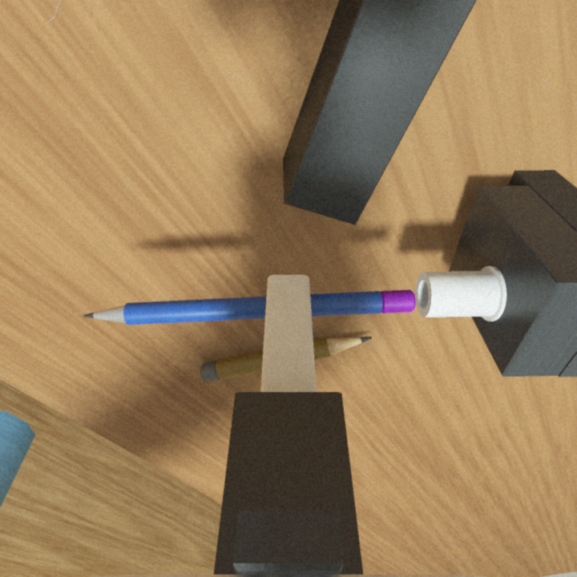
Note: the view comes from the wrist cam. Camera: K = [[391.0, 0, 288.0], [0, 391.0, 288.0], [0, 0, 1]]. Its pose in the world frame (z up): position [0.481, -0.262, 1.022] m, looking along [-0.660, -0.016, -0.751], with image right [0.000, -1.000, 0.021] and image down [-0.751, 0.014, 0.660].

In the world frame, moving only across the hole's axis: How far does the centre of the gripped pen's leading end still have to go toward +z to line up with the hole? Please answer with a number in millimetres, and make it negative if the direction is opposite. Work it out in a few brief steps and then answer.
Move toward the bottom of the picture ≈ -2.5 mm, along [-0.73, 0.00, 0.68]
Move further from the camera ≈ 9.4 mm, along [-0.68, 0.00, -0.73]
z: -2.5 × 0.68 + 9.4 × -0.73 = -8.6 mm
Answer: -8.6
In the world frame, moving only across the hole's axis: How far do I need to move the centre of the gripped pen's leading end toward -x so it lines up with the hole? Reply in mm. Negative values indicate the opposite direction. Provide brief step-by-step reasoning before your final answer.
Move toward the bottom of the picture ≈ -2.5 mm, along [-0.73, 0.00, 0.68]
Move further from the camera ≈ 9.4 mm, along [-0.68, 0.00, -0.73]
x: -2.5 × -0.73 + 9.4 × -0.68 = -4.6 mm
Answer: 4.6
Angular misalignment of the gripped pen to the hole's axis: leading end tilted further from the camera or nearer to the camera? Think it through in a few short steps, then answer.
If it were straight, the gripped pen would be seen about 71° from end-on
It's seen about 73° from end-on
Its tail end leans 73 - 71 = 2° further from the camera, so its leading end points nearer to the camera
Answer: Nearer
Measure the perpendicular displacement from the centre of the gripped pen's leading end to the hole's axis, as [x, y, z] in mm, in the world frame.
[-4.6, 0.0, -8.6]
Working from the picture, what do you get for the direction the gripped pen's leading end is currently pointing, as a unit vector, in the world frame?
[0.05, -1.00, 0.00]
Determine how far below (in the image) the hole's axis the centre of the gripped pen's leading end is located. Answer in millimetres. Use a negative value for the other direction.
2.5
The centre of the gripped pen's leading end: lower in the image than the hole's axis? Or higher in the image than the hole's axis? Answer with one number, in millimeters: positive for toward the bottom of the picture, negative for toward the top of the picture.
2.5
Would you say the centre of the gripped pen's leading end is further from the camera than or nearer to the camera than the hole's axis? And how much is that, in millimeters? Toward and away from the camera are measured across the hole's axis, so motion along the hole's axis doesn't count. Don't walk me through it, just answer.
Nearer, 9.4 mm
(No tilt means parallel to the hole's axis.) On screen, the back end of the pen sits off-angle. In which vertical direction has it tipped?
Down
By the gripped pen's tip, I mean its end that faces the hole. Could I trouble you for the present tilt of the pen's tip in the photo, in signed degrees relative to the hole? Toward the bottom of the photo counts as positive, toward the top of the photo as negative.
-2°
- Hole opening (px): (423, 294)
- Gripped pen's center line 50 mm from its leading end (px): (287, 306)
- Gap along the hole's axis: 7.5 mm
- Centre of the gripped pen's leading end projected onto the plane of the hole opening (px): (431, 300)
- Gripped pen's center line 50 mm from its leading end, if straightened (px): (287, 302)
